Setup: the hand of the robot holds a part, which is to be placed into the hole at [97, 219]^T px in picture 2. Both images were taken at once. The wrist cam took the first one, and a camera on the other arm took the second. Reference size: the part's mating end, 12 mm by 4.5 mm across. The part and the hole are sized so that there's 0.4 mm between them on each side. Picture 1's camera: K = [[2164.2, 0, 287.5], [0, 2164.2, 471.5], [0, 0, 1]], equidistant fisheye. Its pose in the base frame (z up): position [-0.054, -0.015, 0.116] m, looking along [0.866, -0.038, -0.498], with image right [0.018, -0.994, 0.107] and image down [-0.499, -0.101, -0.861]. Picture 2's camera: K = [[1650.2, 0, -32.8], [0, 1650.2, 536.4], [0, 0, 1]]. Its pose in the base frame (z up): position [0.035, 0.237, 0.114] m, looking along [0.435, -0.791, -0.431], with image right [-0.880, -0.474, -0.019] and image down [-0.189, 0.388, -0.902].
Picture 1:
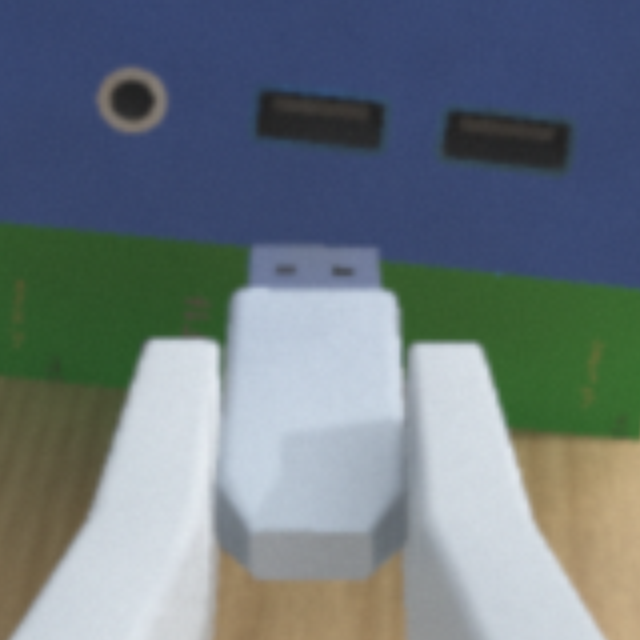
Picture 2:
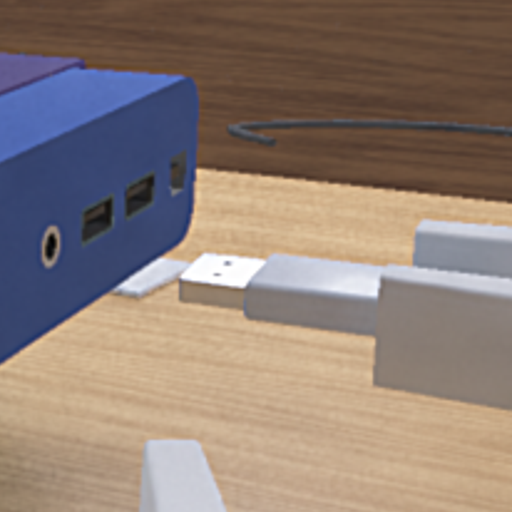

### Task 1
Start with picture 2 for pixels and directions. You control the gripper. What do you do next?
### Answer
Twist the part 6° clockwise, as seen from its back end. Shift the part 7.9 mm toward the top of the picture and 2.8 mm to the near side. Then guide it straight in.

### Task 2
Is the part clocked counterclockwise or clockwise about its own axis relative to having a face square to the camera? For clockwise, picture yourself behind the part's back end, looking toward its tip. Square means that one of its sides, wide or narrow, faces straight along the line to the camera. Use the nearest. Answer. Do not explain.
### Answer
Counterclockwise
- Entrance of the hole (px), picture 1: (320, 119)
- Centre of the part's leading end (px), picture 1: (314, 267)
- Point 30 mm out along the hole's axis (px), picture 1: (319, 239)
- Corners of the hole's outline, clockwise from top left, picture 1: (259, 88), (386, 102), (379, 150), (254, 137)
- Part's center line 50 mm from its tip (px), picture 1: (311, 546)
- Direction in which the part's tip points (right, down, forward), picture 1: [0.02, -0.50, 0.87]
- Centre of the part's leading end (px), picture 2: (191, 277)
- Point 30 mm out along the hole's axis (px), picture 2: (262, 238)
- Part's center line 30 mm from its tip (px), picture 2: (362, 299)
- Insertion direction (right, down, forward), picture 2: [-0.88, -0.19, 0.43]
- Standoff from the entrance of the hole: 17.6 mm
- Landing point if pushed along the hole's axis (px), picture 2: (97, 265)
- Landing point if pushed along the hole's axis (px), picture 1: (315, 196)
